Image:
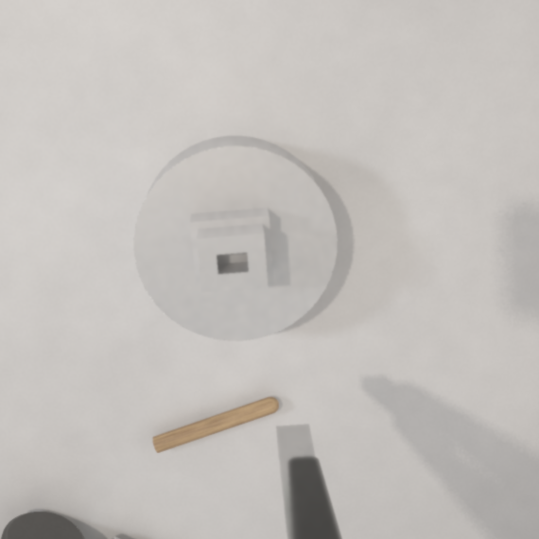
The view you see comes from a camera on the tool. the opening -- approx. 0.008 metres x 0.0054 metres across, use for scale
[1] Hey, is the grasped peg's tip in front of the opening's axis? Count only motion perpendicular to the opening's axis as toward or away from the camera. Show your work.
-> Leading end at (293, 434), opening at (232, 263)
Gap along the axis ≈ 40.8 mm
Pushed straight in, it lands at (279, 351)
Its miss has a component of 92.4 px away from the viewer
Scale that way ≈ 3.52 px/mm
Offset = 92.4 / 3.52 = 26.2 mm
So: No
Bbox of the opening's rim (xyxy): [216, 252, 248, 274]
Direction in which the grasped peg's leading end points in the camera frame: [0.00, -0.27, 0.96]
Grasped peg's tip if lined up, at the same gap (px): (234, 326)
